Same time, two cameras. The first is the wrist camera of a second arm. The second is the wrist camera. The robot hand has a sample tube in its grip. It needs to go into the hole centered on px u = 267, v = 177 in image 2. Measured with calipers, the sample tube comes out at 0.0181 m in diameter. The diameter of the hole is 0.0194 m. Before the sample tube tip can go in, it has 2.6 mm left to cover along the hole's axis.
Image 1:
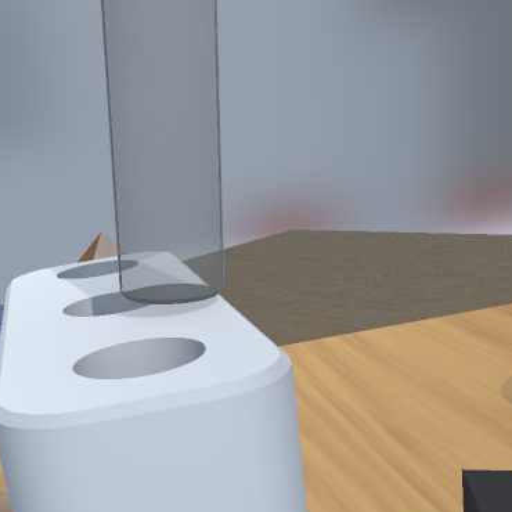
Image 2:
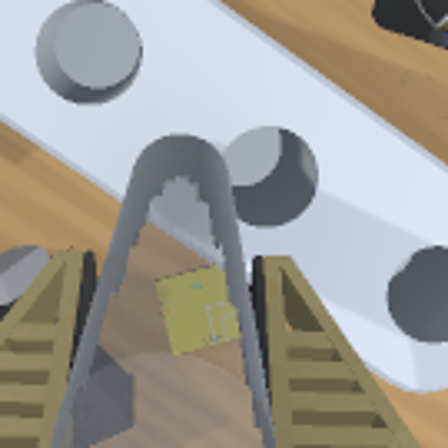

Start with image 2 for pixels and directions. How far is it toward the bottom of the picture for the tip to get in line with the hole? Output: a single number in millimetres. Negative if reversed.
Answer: 0.0

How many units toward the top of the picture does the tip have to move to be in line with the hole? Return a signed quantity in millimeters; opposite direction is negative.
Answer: 0.0

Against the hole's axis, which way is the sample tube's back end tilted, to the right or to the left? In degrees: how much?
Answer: 4 degrees left

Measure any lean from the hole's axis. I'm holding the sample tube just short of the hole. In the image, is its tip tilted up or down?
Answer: Up

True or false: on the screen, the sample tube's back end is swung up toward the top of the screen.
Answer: False
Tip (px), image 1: [172, 293]
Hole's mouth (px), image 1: [113, 302]
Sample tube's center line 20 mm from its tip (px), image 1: [166, 175]
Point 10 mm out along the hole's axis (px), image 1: [104, 250]
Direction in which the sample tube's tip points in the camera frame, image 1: [0.05, 0.94, 0.33]
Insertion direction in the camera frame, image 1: [0.15, 0.94, 0.32]
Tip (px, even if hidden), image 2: [180, 181]
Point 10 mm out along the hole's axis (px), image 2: [277, 188]
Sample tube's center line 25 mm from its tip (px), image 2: [177, 222]
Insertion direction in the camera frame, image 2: [-0.06, -0.10, 0.99]
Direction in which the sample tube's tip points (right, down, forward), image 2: [0.01, -0.17, 0.99]
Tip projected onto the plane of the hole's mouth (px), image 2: [179, 178]
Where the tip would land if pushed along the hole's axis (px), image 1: [174, 307]

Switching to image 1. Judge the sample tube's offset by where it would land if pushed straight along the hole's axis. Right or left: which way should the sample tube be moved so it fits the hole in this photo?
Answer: left

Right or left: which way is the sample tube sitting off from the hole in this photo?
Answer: right
